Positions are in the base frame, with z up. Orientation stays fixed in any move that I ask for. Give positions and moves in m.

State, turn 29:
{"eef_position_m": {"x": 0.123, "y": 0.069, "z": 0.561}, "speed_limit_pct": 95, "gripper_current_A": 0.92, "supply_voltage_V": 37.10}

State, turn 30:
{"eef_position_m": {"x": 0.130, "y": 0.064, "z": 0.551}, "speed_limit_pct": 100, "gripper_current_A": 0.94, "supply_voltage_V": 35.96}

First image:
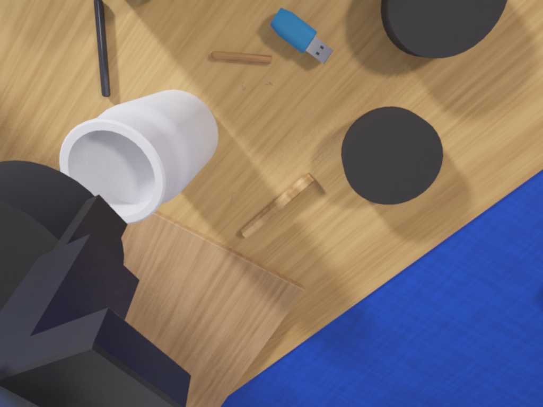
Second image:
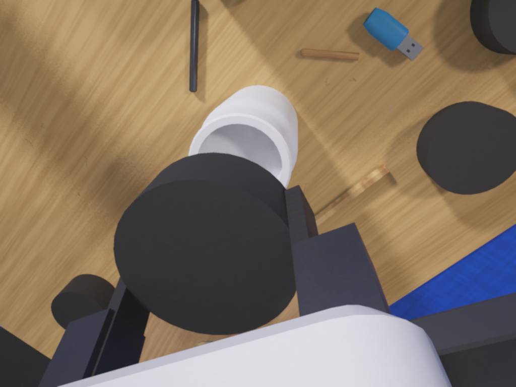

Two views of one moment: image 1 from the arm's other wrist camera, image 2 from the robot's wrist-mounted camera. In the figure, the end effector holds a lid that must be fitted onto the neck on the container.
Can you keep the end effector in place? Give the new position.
{"x": 0.130, "y": 0.064, "z": 0.551}
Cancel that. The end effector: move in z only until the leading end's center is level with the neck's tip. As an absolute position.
{"x": 0.130, "y": 0.064, "z": 0.507}
